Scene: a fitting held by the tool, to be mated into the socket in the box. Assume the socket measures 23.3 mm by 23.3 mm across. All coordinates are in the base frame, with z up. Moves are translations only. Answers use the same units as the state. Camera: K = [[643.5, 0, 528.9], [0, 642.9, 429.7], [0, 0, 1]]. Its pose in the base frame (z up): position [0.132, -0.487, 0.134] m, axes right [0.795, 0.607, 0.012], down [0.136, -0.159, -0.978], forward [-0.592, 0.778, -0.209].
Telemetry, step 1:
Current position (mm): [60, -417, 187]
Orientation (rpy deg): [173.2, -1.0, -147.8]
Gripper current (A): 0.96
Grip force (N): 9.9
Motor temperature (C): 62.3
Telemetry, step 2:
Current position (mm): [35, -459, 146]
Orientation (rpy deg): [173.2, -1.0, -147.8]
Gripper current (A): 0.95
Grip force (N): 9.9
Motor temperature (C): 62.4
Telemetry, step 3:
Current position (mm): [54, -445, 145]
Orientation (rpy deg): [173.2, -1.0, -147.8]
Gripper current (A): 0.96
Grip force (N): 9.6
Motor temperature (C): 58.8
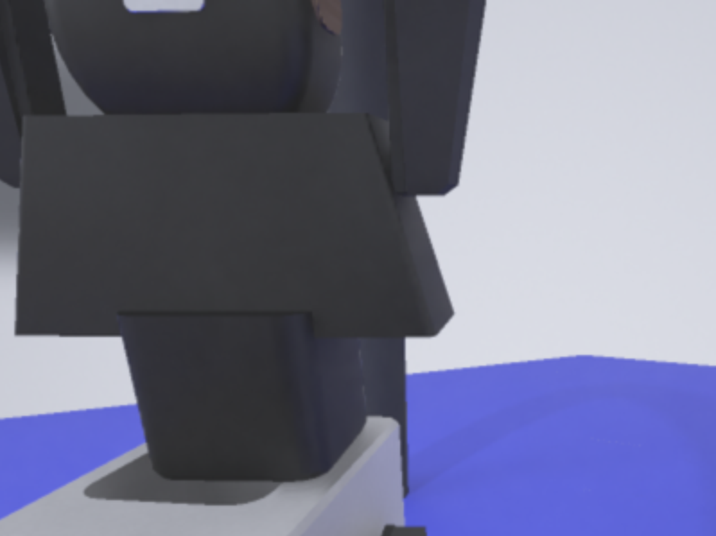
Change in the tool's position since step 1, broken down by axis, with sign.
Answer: [-6, -28, -42]

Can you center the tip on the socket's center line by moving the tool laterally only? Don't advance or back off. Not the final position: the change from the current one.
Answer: [-3, -7, 0]

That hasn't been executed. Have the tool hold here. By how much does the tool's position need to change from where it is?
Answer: [0, 0, 0]
